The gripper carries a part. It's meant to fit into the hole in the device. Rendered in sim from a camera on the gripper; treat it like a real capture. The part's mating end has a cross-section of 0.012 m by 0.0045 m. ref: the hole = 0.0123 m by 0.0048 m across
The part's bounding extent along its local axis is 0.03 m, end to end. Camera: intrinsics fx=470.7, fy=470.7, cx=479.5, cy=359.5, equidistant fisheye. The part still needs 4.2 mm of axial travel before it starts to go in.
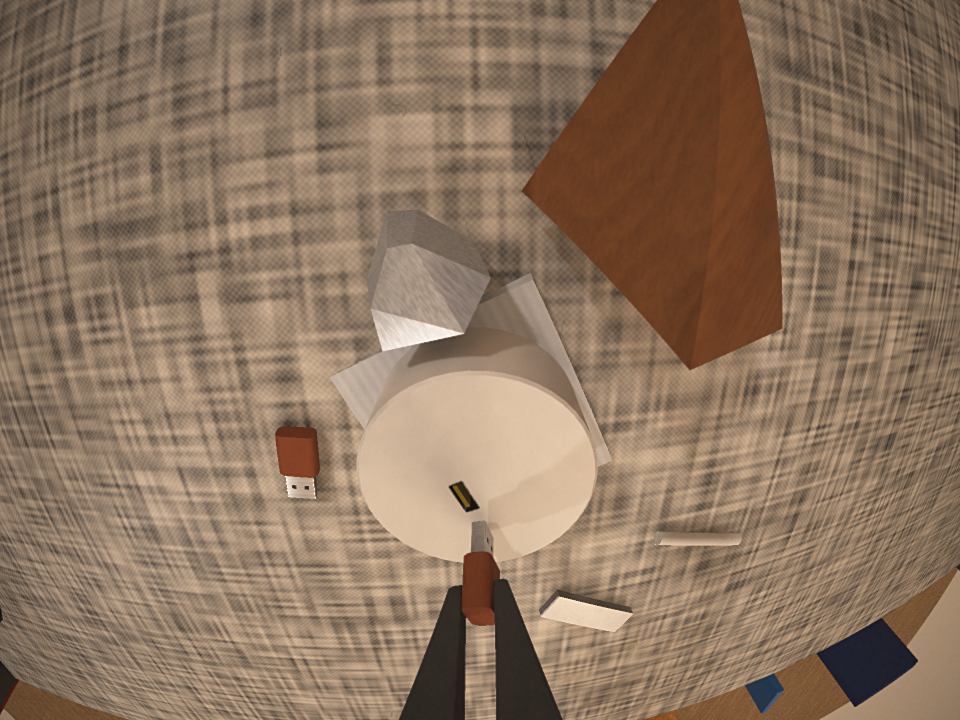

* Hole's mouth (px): [463, 497]
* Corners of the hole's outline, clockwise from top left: [447, 486], [461, 481], [479, 507], [466, 512]
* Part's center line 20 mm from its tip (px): [481, 586]
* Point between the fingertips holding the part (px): [480, 587]
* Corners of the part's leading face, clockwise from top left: [471, 521], [485, 520], [493, 538], [480, 539]
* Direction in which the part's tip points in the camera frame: [0.02, -0.62, 0.78]
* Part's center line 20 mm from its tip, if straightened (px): [483, 576]
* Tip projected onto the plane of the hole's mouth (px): [482, 521]
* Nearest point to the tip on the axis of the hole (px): [463, 505]

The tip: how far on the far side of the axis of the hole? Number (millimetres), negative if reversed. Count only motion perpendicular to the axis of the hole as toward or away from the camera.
+10

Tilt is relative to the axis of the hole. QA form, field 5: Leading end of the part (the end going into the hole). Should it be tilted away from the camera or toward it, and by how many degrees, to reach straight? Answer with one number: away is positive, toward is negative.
15°

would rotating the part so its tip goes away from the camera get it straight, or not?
yes

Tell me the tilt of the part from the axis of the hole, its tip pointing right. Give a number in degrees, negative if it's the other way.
+1

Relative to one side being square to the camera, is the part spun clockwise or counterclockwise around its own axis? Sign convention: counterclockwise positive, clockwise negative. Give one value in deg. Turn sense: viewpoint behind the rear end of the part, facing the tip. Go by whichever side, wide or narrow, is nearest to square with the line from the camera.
+14

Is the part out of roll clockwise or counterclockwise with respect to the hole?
Clockwise

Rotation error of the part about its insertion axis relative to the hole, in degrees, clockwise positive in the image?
+13

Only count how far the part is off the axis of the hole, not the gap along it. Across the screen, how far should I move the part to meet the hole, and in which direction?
6 mm to the left
